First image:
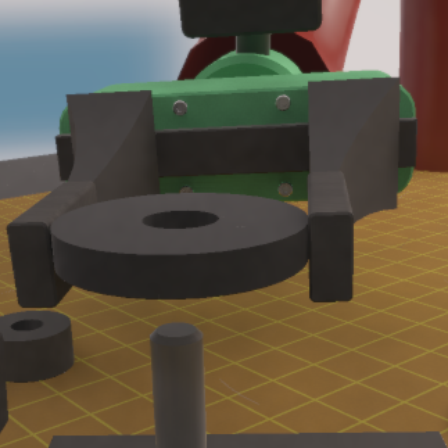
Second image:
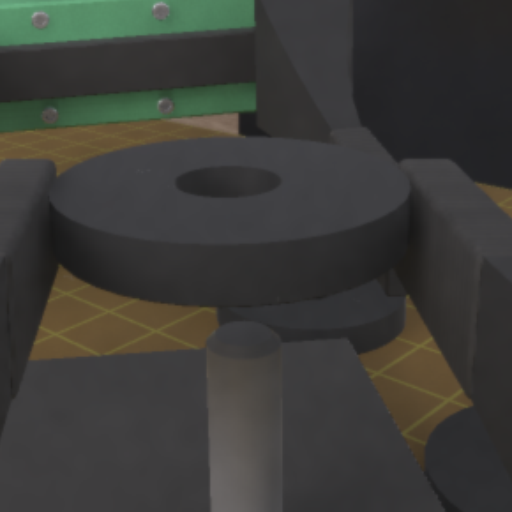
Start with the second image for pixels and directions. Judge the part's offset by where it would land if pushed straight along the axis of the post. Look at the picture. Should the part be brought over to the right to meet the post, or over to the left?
right
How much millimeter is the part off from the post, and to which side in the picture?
1.8 mm to the left
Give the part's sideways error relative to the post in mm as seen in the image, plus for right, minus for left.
-1.8 mm
